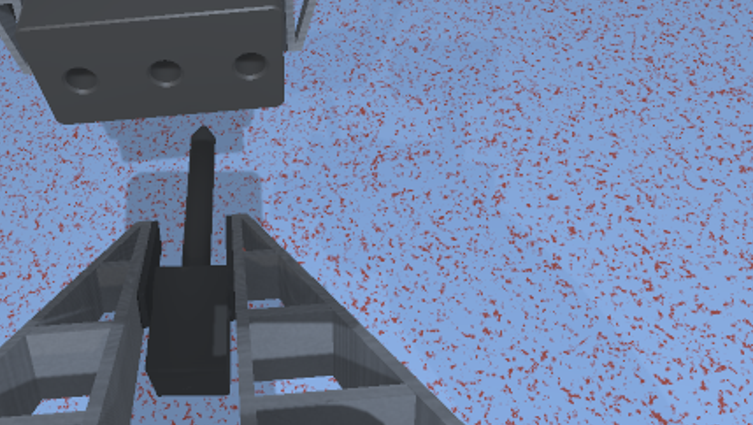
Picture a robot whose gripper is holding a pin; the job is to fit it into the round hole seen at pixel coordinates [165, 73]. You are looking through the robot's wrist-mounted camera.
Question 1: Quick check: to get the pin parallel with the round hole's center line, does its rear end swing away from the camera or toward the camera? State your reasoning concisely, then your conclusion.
If it were straight, the pin would be seen about 50° from end-on
It's seen about 49° from end-on
Its rear end leans 50 - 49 = 1° toward the camera, so its tip points away from the camera
=> Away
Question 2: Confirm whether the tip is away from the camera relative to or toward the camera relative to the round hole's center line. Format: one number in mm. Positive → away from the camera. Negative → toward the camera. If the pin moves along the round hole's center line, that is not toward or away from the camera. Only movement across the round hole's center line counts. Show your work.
Tip at x=203, y=128, round hole at x=165, y=73
Gap along the axis ≈ 5.1 mm
Pushed straight in, it lands at x=203, y=115
Its miss has a component of 40.6 px away from the camera
Scale that way ≈ 2.33 px/mm
Offset = 40.6 / 2.33 = 17.4 mm
=> 17.4
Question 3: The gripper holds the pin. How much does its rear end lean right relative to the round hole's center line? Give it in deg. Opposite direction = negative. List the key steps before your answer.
Tip at x=203, y=128
50 mm back along its center line: x=195, y=280
If it were straight, that would be at x=206, y=283
The difference has a component of 11.1 px left
At about 4.06 px/mm, that's 11.1 / 4.06 = 2.7 mm
Its rear end leans asin(2.7 / 50) = 3° that way, so its tip points right
=> -3
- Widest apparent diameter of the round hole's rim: 32 px
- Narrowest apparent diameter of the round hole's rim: 22 px
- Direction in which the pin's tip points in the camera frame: [0.00, -0.76, 0.65]
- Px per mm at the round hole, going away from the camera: 2.5
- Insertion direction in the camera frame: [-0.06, -0.78, 0.62]
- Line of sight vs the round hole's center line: 45°
